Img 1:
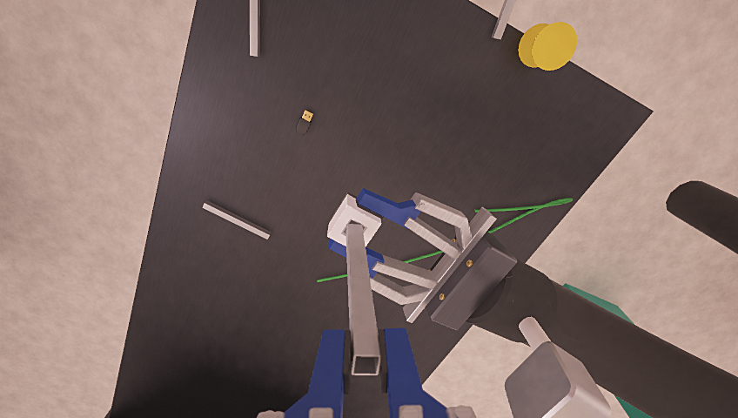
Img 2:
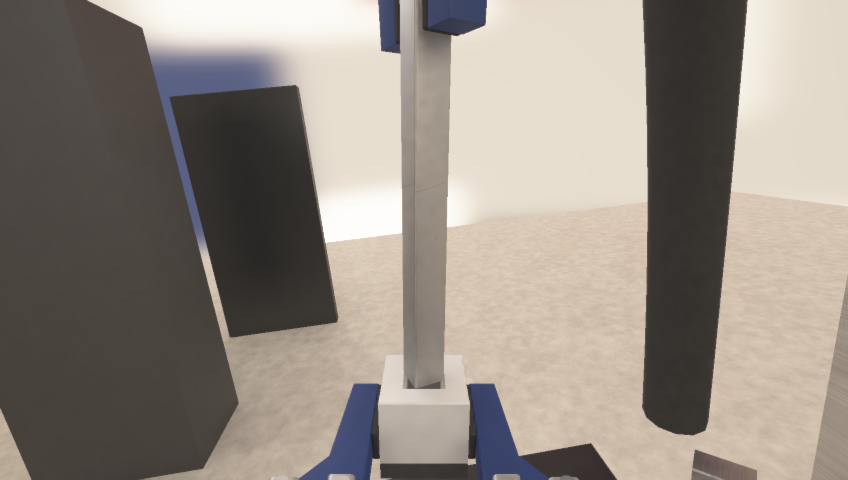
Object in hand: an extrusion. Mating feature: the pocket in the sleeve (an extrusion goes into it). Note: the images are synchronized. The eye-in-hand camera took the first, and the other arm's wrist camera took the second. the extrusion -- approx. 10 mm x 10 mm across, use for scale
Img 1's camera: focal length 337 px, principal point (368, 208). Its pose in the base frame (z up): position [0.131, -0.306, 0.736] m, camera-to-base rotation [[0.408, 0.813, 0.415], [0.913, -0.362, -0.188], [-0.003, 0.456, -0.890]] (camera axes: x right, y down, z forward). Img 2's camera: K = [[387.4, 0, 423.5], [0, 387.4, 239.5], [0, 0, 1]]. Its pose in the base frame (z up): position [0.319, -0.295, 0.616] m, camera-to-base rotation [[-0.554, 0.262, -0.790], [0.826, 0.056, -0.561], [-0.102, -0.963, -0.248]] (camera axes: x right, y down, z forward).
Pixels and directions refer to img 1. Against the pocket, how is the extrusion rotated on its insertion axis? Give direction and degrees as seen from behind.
Anticlockwise 25°
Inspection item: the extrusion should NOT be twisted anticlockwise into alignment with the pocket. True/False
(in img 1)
True
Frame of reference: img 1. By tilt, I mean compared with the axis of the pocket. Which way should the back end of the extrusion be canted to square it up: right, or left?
It should be canted left.
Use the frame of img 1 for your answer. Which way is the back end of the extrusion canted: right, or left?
It's canted right.
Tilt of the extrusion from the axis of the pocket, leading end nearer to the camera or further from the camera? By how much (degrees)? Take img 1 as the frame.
1 deg nearer
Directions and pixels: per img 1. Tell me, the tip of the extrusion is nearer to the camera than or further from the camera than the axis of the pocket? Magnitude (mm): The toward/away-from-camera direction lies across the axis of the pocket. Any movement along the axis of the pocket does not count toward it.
0.2 mm further
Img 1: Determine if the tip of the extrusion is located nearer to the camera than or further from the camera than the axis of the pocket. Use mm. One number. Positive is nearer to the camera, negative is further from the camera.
-0.2
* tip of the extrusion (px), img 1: (354, 230)
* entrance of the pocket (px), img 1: (354, 230)
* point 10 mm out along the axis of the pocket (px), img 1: (354, 237)
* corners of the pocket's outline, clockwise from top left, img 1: (351, 220), (365, 227), (356, 240), (343, 233)
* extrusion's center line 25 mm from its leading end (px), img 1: (355, 249)
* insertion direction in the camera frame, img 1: [-0.05, -0.37, 0.93]
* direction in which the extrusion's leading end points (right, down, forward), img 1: [-0.08, -0.39, 0.92]
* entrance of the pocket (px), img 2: (424, 376)
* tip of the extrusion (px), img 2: (423, 375)
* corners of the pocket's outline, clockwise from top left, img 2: (407, 366), (440, 366), (441, 386), (406, 386)
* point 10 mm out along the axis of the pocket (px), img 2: (424, 348)
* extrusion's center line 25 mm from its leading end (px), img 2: (423, 304)
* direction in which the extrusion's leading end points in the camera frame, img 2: [-0.01, 0.96, 0.28]
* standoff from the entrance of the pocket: 0.3 mm
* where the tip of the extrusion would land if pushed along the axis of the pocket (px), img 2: (423, 376)
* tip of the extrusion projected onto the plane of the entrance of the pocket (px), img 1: (354, 230)
